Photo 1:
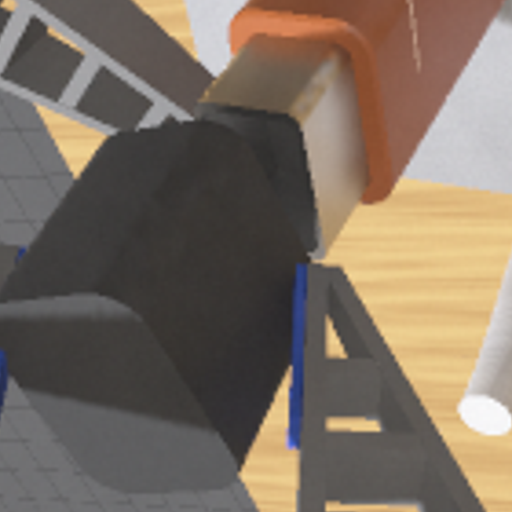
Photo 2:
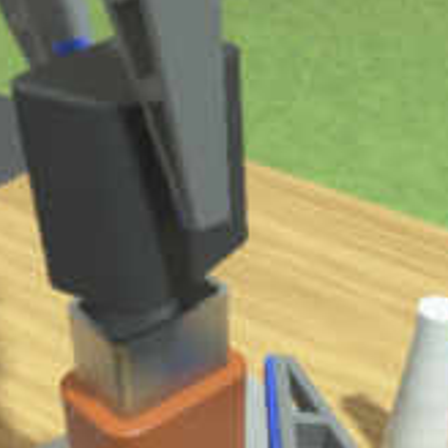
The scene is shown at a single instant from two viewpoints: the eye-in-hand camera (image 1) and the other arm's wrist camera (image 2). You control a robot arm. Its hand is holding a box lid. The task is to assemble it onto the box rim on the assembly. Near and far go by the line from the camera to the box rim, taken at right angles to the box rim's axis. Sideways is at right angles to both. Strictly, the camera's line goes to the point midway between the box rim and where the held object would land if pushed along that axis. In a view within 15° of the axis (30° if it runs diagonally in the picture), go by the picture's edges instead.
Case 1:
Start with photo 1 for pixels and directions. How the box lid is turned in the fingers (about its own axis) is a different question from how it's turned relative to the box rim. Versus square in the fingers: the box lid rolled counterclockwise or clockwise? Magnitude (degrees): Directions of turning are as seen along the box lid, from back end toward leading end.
Counterclockwise, 28.8°

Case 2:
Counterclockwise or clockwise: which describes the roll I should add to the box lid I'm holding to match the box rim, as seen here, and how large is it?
Clockwise, 15.8°.

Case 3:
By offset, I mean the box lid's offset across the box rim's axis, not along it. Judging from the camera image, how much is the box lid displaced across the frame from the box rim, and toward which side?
2 mm toward the left

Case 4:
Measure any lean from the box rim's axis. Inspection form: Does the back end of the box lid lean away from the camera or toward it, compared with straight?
The back end leans 2.5° toward the camera.

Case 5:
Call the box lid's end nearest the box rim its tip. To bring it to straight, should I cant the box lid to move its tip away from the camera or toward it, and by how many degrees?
Tip toward the camera, 2.5°

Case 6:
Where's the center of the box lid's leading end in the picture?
[214, 223]

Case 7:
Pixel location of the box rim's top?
[261, 184]

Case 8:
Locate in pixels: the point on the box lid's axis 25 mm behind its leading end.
[129, 369]

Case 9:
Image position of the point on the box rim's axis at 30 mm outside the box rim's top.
[146, 348]

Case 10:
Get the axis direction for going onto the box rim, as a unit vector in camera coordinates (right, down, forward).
[0.32, -0.65, 0.69]

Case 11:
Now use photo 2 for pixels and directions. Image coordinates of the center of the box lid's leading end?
[152, 258]

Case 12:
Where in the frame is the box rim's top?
[149, 297]

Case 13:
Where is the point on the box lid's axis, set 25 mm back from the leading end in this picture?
[133, 98]

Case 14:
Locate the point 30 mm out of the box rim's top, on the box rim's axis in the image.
[136, 123]

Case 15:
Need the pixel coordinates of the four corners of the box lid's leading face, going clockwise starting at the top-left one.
[33, 284], [156, 205], [260, 233], [147, 322]

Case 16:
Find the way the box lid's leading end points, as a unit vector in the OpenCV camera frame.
[0.01, 0.81, 0.58]

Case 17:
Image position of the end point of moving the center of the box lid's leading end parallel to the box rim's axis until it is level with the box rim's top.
[155, 304]

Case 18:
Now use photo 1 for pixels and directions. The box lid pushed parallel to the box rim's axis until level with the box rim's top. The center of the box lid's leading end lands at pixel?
[245, 179]

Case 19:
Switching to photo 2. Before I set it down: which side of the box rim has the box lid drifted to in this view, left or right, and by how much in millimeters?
Right, 1 millimeter

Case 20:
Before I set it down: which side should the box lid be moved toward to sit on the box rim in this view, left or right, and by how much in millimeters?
Left, 1 millimeter

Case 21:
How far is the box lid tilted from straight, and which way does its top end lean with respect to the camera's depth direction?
4.1 degrees, top end away from the camera
